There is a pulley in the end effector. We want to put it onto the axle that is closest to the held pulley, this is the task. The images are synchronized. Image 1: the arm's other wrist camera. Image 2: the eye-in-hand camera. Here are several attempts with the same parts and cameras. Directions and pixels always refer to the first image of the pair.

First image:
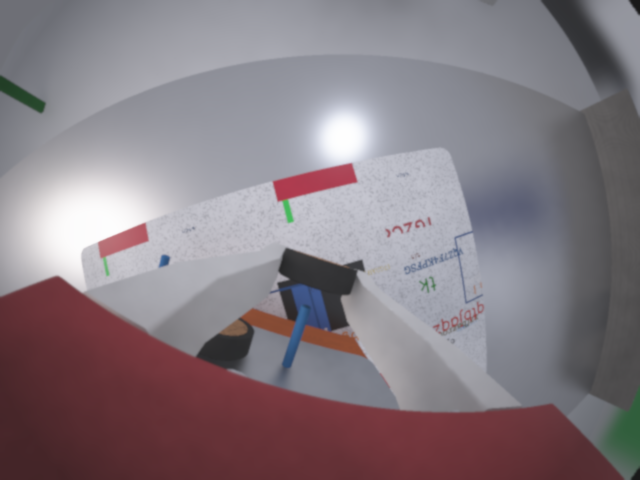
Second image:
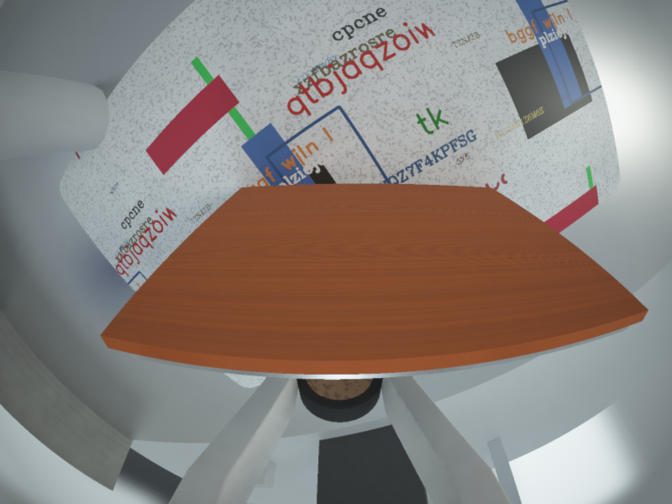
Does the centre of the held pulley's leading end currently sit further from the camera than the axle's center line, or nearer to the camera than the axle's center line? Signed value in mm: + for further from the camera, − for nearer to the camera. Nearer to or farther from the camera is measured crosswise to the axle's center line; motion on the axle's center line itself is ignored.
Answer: -0.5

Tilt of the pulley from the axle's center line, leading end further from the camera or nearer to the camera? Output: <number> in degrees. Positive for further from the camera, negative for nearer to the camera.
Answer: 0

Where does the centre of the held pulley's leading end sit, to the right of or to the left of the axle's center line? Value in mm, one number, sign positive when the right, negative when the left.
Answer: -0.1
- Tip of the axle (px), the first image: (306, 305)
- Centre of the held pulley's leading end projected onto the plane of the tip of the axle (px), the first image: (306, 305)
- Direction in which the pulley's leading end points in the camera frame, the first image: [-0.31, 0.95, -0.04]

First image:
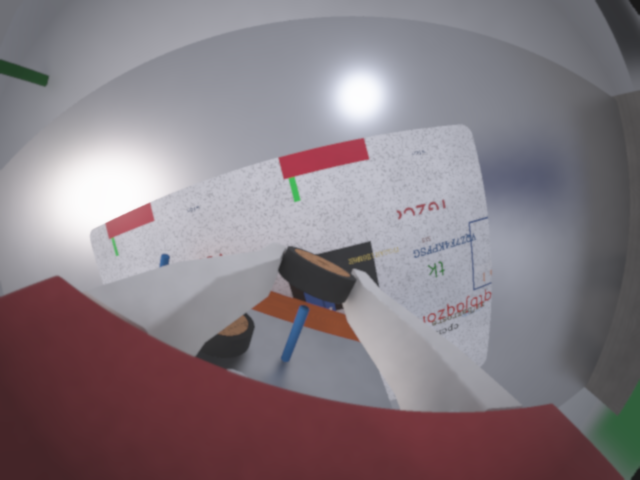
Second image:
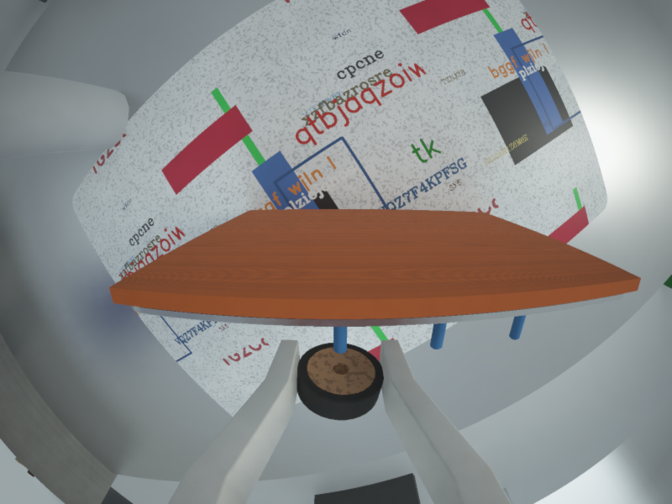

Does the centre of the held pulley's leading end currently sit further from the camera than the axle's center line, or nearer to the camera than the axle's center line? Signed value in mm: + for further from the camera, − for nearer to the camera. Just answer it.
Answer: +2.2

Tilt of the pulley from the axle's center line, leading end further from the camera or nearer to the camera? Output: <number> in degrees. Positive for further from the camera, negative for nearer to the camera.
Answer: -5

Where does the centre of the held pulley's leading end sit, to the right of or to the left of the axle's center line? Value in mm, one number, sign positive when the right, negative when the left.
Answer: -0.8
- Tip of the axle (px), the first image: (305, 306)
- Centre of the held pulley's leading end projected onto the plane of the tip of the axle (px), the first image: (304, 304)
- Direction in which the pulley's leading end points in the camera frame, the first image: [-0.43, 0.90, 0.08]
